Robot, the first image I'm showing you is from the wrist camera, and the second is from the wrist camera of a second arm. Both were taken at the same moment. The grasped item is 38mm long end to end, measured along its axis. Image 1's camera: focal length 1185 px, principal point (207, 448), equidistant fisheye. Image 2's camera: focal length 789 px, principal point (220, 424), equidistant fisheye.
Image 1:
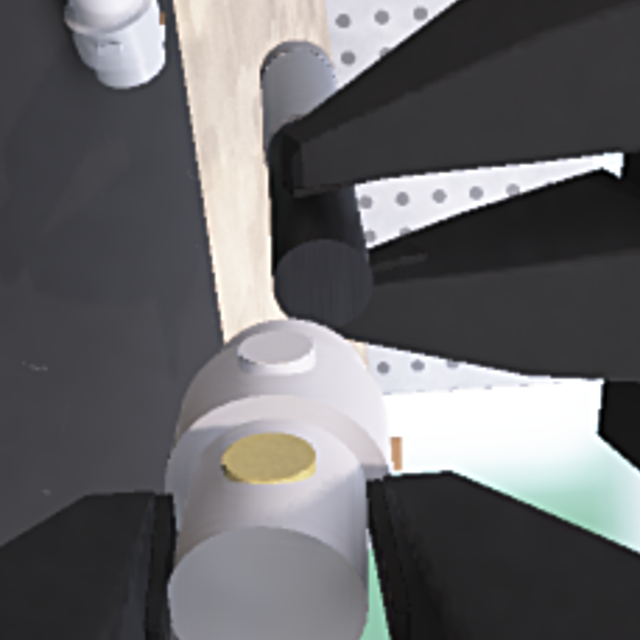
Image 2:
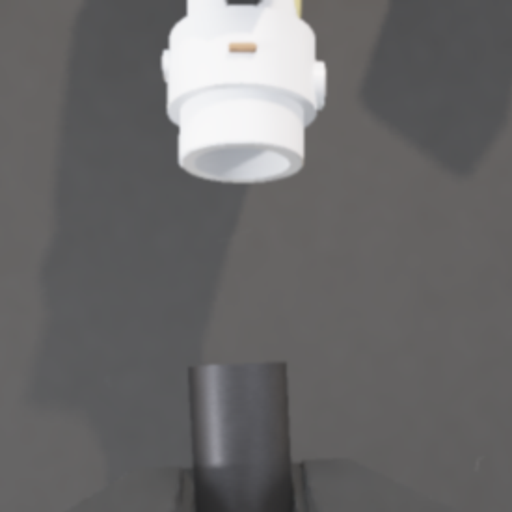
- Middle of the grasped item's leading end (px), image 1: (288, 391)
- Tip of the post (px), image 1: (322, 285)
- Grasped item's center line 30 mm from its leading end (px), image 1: (272, 553)
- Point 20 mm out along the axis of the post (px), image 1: (331, 362)
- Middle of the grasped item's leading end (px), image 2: (241, 164)
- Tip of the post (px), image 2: (237, 364)
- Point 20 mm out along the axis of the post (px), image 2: (229, 219)
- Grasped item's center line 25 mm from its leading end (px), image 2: (242, 16)
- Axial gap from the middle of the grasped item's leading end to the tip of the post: 29 mm
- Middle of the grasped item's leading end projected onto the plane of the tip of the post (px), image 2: (252, 364)
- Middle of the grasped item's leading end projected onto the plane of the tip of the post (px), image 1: (282, 272)
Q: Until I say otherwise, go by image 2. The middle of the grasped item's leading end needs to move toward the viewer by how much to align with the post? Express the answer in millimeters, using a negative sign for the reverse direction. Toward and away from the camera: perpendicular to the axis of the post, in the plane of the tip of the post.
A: 5
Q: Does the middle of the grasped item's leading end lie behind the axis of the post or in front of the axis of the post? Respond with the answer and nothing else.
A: Behind
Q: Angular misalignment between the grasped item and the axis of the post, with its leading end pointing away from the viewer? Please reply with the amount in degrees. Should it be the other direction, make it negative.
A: -4
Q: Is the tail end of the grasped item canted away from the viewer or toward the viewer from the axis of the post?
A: Away
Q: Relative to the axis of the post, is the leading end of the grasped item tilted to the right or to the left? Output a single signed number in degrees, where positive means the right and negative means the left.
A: -4
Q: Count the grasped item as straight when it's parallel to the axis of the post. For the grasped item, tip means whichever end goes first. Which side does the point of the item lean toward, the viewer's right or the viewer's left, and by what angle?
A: The viewer's left, 4°
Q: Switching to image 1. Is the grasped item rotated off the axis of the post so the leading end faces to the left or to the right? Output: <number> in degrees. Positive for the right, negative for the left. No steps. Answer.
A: 4
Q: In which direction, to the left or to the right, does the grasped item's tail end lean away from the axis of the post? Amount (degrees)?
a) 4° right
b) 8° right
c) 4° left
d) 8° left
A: c
